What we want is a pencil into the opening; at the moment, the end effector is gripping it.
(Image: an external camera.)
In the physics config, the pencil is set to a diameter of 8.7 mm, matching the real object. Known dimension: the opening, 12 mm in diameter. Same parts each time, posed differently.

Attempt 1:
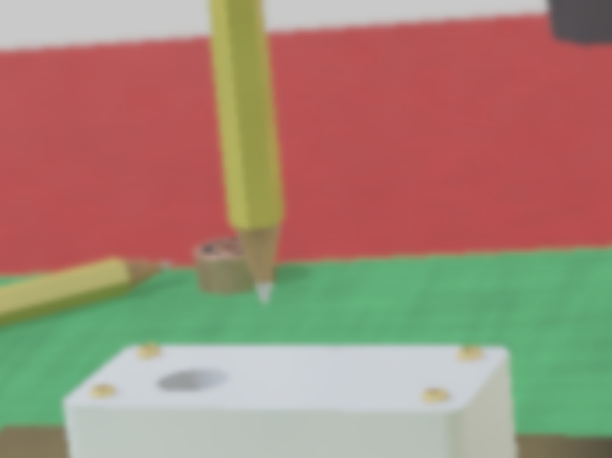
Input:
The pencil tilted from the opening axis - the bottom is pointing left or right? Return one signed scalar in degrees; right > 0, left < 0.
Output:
0
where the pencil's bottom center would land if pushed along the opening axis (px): [271, 358]

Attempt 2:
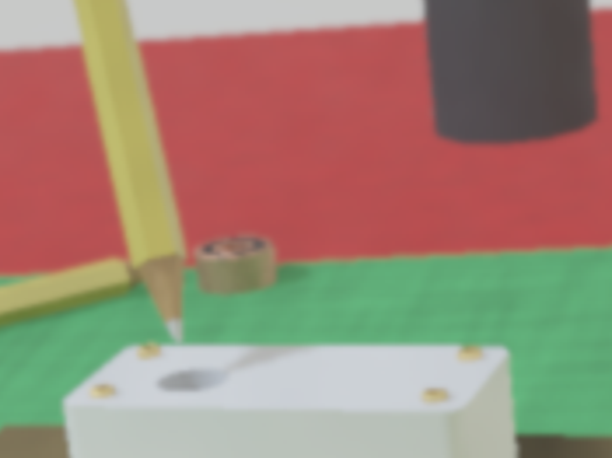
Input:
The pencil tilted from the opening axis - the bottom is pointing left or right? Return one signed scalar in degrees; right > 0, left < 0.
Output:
6
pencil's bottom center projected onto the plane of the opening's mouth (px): [183, 380]

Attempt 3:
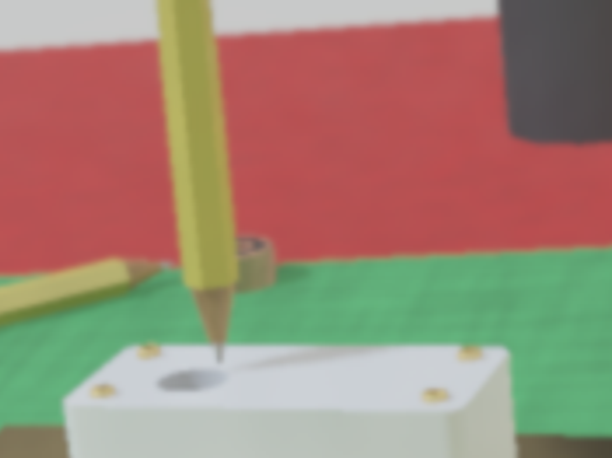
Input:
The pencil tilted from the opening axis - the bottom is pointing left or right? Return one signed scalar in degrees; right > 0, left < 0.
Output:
-1
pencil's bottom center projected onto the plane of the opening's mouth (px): [221, 371]

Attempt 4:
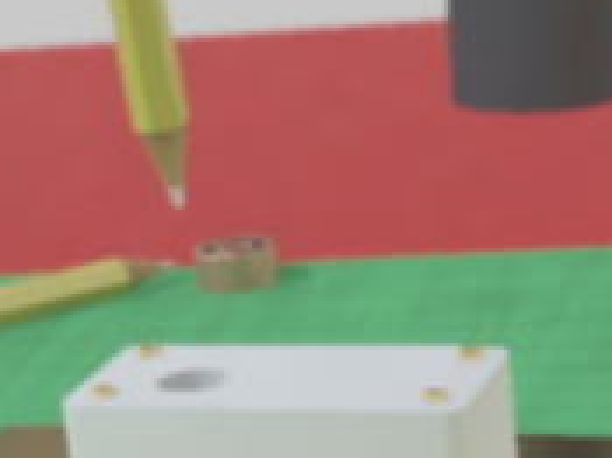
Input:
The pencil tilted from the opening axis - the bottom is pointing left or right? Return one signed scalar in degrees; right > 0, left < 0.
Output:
5
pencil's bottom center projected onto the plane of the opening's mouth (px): [197, 371]

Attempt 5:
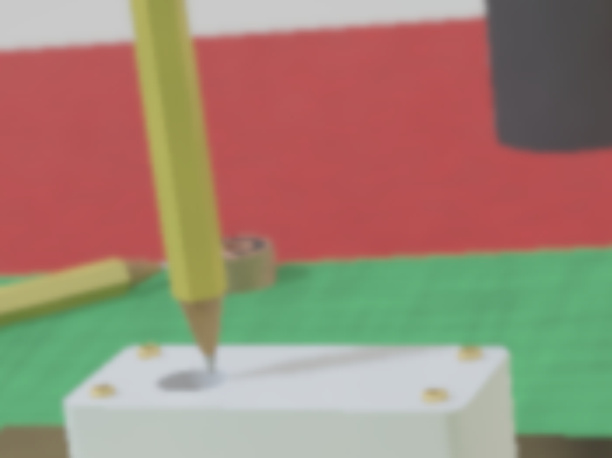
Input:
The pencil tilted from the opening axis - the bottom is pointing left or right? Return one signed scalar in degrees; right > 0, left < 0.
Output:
2
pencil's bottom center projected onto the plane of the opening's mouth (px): [212, 380]

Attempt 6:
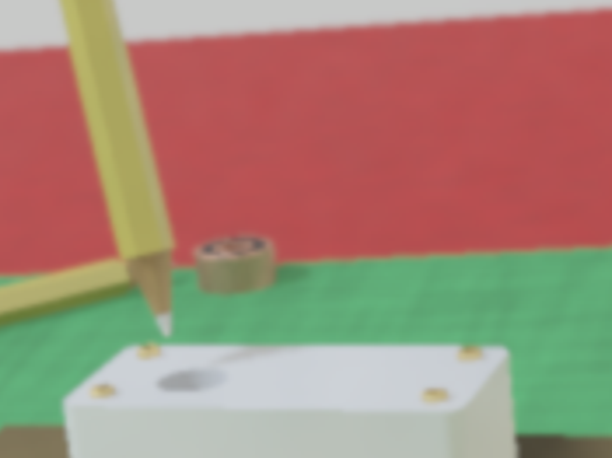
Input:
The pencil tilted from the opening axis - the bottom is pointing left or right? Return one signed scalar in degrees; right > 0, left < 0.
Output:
7
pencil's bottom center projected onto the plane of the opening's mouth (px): [172, 371]

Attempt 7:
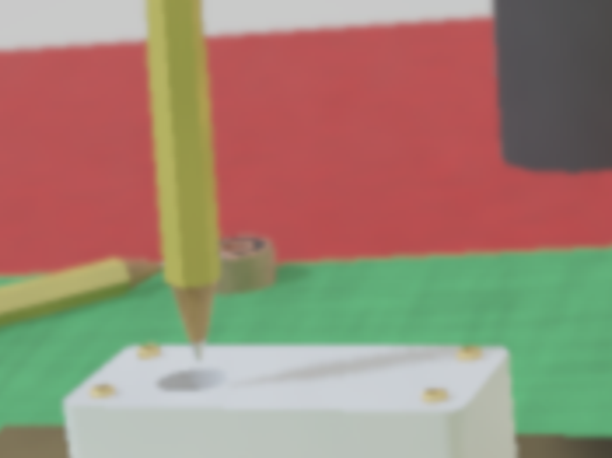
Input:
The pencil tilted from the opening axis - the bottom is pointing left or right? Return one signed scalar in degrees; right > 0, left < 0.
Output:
-2
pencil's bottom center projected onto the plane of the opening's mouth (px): [202, 390]

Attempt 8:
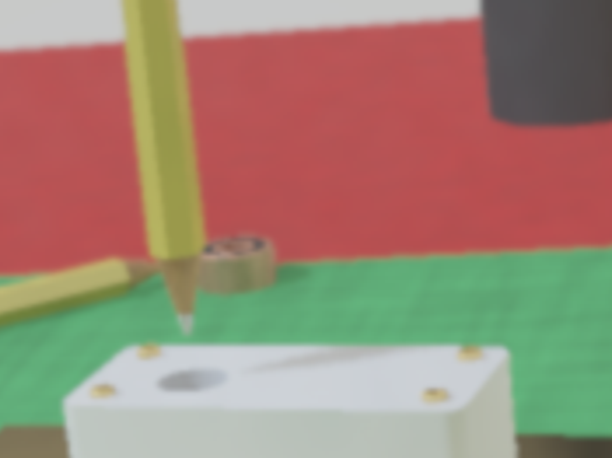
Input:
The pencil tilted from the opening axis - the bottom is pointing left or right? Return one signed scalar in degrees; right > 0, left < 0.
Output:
0
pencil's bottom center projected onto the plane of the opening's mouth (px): [192, 380]
